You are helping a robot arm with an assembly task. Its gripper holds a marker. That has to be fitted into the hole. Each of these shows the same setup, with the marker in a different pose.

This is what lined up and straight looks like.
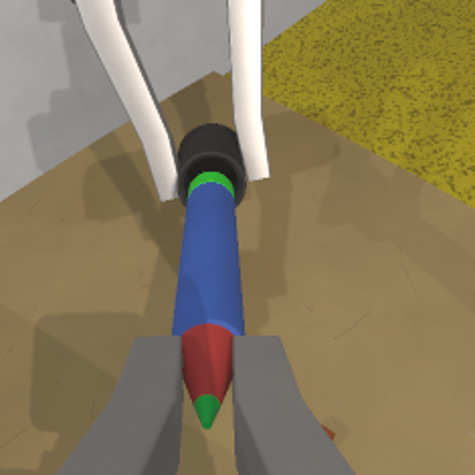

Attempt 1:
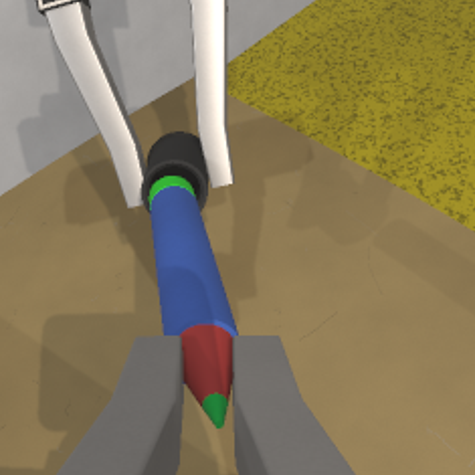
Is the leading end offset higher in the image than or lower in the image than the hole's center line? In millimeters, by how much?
Higher, 4.1 mm
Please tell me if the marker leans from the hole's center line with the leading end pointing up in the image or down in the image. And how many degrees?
Down, 0.5 degrees

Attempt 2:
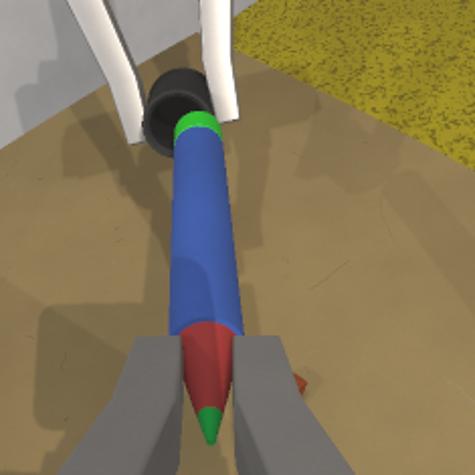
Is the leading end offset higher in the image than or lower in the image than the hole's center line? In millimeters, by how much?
Lower, 0.3 mm
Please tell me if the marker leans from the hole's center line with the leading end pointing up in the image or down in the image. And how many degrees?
Up, 8.4 degrees

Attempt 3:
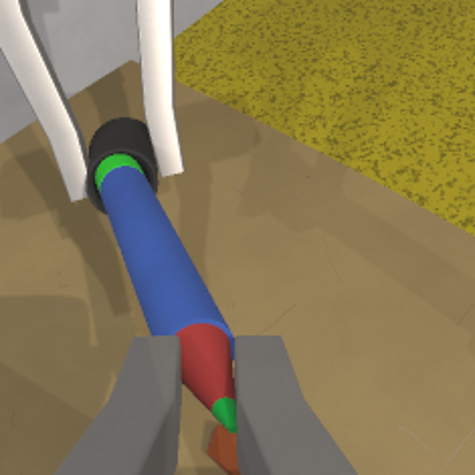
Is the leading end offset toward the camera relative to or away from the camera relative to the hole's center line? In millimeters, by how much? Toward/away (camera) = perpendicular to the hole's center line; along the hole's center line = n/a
Toward, 2.9 mm
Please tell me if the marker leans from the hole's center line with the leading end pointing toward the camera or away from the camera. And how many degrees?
Toward, 1.0 degrees

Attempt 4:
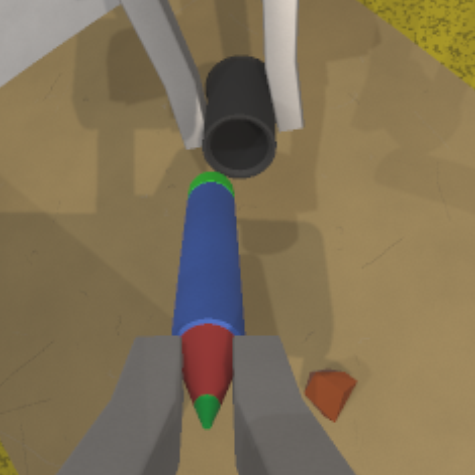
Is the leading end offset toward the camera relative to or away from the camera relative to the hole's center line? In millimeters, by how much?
Away, 16.6 mm
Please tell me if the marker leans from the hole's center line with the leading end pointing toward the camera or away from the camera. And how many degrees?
Away, 16.9 degrees

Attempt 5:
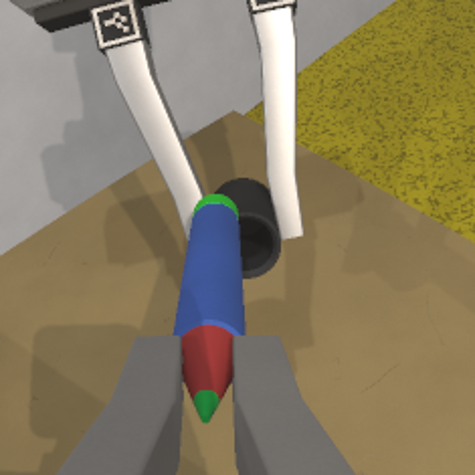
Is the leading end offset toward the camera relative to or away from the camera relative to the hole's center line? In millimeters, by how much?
Toward, 12.0 mm
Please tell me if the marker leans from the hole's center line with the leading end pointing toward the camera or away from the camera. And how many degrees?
Away, 2.2 degrees

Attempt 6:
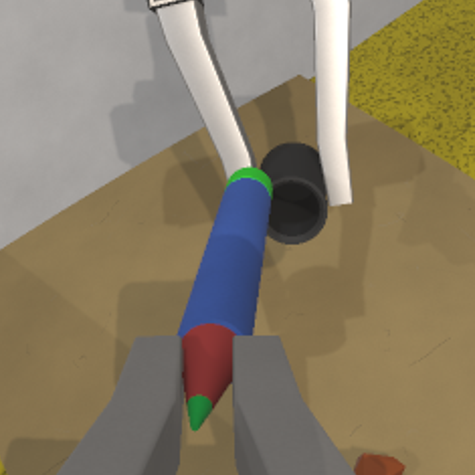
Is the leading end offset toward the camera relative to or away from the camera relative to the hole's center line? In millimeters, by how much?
Toward, 6.2 mm
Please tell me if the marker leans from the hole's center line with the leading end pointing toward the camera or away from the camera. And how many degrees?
Away, 0.5 degrees

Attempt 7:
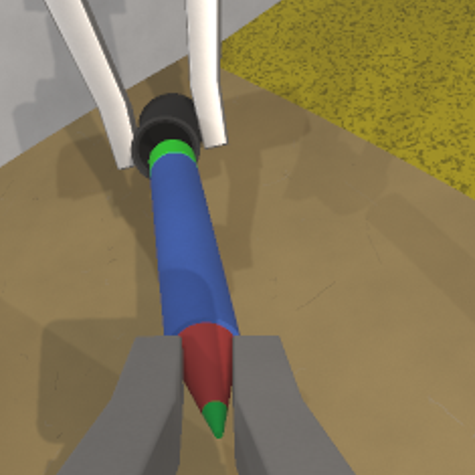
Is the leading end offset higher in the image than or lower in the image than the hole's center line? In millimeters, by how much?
Lower, 0.2 mm
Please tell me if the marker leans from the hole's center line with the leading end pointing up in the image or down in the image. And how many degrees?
Up, 5.1 degrees
